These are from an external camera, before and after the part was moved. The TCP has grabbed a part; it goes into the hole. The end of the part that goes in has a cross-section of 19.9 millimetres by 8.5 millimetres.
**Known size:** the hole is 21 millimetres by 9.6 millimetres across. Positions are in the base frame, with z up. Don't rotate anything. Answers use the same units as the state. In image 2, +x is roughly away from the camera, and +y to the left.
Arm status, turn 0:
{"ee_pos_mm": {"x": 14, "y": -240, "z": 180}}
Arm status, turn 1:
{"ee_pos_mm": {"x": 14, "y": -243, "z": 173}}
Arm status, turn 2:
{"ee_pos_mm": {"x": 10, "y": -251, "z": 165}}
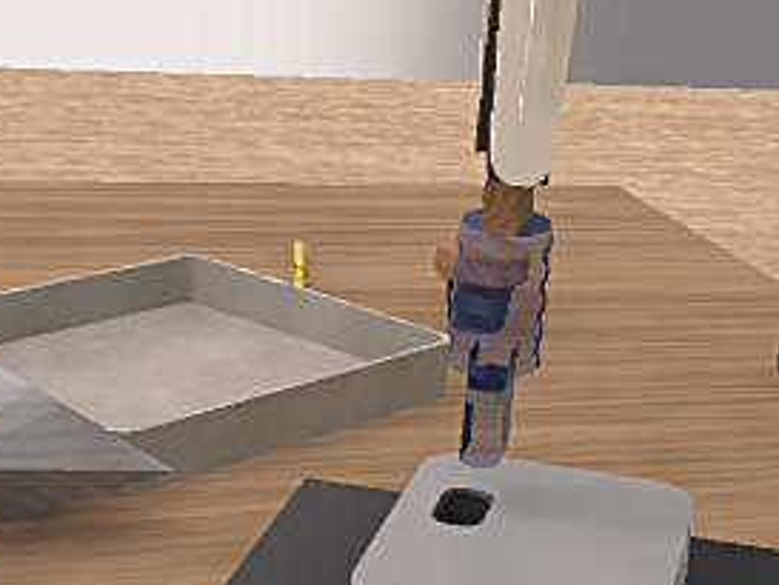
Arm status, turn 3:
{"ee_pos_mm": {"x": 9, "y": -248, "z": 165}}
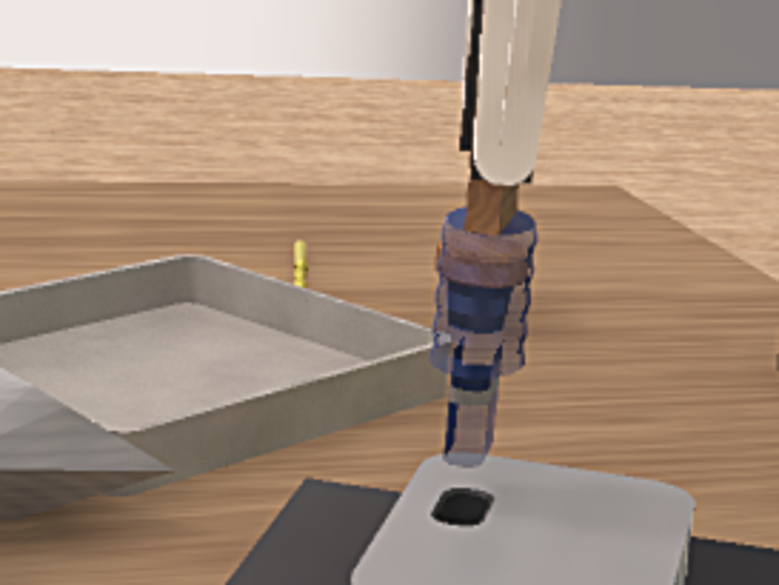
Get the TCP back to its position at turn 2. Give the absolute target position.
{"x": 10, "y": -251, "z": 165}

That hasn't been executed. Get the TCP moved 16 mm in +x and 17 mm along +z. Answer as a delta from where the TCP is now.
{"x": 16, "y": 0, "z": 17}
